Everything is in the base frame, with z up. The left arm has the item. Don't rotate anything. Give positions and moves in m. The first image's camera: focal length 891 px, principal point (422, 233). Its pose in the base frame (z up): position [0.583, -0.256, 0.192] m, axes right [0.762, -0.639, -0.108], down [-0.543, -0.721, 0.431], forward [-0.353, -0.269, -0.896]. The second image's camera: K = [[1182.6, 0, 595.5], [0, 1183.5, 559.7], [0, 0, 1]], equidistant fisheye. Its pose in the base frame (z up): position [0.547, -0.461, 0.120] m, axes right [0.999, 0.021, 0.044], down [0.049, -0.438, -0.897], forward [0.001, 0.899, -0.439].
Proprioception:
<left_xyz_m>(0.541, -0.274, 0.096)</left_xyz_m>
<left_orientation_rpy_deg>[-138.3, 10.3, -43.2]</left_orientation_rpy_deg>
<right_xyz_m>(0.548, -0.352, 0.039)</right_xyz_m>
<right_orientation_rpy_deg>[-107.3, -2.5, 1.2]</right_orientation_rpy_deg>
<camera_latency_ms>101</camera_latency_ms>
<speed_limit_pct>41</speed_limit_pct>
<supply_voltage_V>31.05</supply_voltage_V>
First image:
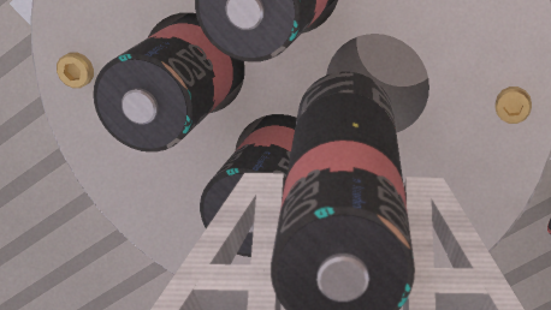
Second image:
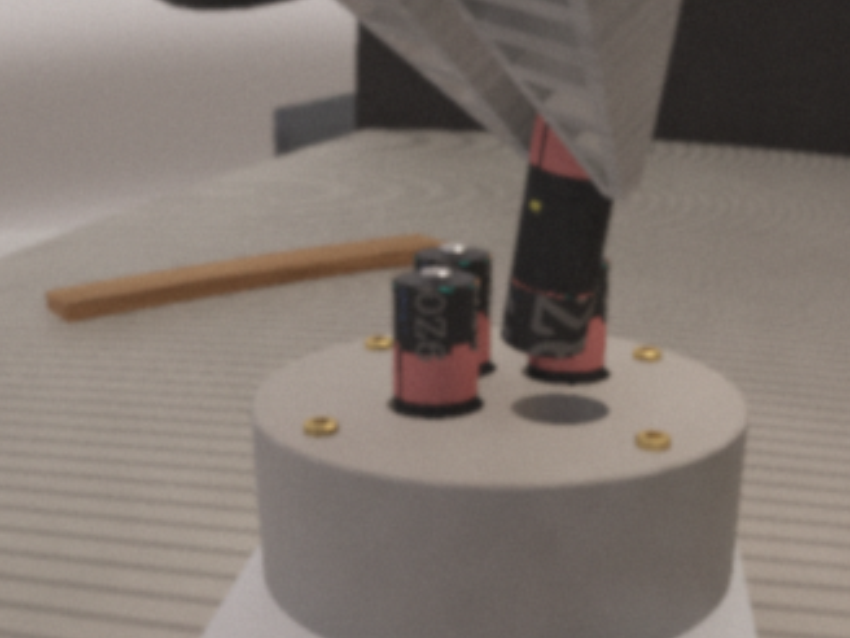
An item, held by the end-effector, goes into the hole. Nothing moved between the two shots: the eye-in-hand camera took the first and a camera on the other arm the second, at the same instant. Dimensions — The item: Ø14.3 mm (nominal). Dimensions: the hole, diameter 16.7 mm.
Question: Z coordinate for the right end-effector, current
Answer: 0.039
